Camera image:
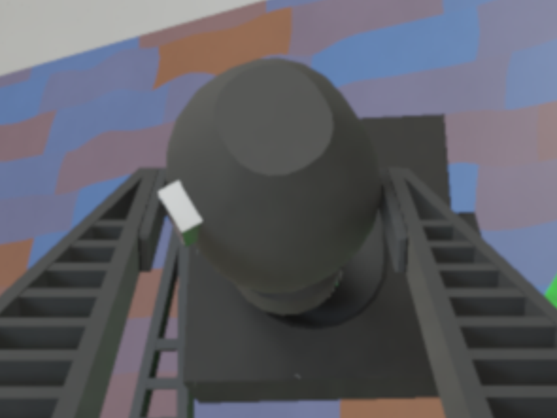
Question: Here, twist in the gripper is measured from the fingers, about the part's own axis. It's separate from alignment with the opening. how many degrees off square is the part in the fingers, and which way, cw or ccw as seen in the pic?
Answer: 30.7° ccw
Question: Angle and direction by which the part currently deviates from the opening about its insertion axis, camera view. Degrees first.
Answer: 30.7° counterclockwise
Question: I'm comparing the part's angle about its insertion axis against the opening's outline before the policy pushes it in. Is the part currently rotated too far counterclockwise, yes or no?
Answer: Yes.
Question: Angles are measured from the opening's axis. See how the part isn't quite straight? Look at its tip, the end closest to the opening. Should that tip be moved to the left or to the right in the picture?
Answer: Right
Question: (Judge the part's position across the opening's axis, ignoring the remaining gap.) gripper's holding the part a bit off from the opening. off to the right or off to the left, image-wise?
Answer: to the left
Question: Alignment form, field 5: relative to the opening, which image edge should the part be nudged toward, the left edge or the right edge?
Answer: Right edge
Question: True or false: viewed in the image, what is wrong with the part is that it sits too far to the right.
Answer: False
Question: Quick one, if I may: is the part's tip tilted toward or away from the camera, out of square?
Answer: Away
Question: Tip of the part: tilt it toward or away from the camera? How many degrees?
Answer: Toward, 5.2°
